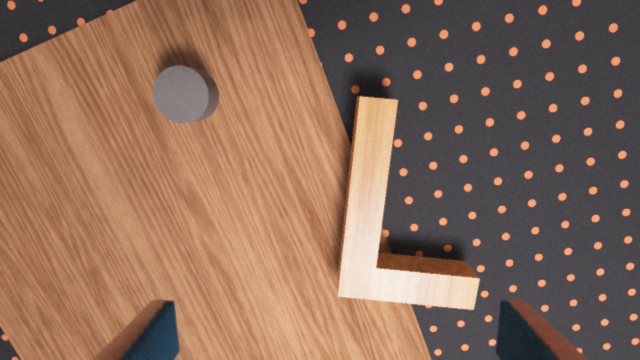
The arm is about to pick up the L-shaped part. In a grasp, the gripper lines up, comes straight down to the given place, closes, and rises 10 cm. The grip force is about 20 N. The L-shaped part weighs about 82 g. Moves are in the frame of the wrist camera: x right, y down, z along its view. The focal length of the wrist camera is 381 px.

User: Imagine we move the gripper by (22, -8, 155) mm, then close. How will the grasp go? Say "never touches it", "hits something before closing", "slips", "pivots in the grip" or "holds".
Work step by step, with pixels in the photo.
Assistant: Open fingertips: (295, 225) and (422, 224)
Their height above the table: 25 mm
Way in: clear.
The fingers overlap it by 3 mm from their tips.
Width at the pads: 24 mm
Once gripped, the pads press on it about 5° from head-on.
Weight: about 82 g
Center of mass: (384, 227), 18 mm horizontally from the middle of where it's gripped
The pads can hold that.
Answer: holds

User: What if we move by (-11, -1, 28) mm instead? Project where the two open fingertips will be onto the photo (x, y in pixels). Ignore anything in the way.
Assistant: (175, 293) and (425, 292)

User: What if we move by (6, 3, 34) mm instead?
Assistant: (230, 297) and (470, 297)
